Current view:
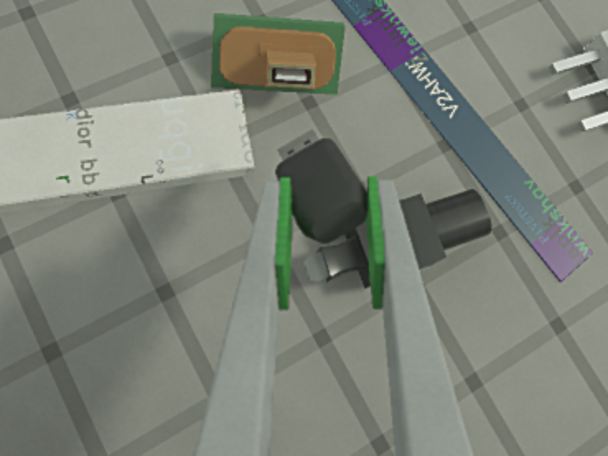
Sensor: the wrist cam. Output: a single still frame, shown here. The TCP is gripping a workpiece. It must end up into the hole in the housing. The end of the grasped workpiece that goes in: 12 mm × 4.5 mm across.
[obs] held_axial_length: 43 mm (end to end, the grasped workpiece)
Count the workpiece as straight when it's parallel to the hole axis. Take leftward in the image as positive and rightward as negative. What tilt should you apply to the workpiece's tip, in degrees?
-8°
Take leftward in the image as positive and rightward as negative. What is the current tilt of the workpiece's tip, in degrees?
8°
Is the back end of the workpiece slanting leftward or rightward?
It slants rightward.
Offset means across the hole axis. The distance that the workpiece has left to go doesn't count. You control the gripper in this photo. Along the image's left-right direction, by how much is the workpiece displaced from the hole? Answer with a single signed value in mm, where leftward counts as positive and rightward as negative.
+2.5 mm
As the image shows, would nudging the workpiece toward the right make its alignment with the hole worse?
No
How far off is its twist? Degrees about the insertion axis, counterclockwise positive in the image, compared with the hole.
+33
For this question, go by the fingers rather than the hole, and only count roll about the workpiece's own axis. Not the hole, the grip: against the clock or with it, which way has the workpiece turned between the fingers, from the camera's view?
against
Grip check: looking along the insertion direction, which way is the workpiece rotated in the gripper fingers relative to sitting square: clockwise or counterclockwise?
Counterclockwise
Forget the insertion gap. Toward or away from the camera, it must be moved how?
Toward the camera
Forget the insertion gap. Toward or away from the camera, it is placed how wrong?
Too far away from the camera
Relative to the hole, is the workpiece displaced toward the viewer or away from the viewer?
Away from the viewer
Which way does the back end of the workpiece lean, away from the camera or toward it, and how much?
Away from the camera, 2 degrees.
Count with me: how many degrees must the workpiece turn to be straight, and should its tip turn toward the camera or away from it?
2 degrees, away from the camera.
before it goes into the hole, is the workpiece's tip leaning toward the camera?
yes
